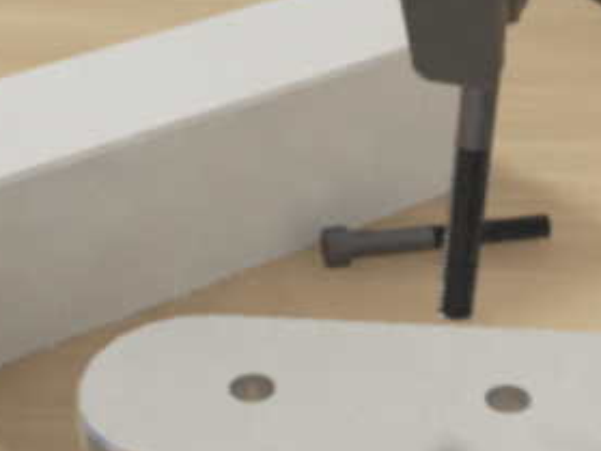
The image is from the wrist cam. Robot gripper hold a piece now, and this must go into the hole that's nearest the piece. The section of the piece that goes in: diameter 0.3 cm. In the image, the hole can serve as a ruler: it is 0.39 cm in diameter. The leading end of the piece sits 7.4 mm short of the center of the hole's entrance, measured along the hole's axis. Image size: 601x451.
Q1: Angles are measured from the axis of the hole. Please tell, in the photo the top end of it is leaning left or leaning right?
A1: right

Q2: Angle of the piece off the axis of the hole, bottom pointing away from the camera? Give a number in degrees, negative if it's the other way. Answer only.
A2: -13

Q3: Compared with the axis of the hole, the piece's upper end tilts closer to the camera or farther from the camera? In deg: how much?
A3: farther, 13°
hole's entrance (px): [508, 398]
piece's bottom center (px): [454, 314]
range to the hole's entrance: 13.6 cm
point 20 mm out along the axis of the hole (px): [522, 184]
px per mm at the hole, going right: 12.2
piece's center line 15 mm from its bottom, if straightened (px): [461, 145]
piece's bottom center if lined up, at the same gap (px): [513, 324]
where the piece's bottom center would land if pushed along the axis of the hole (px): [451, 389]
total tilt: 13°
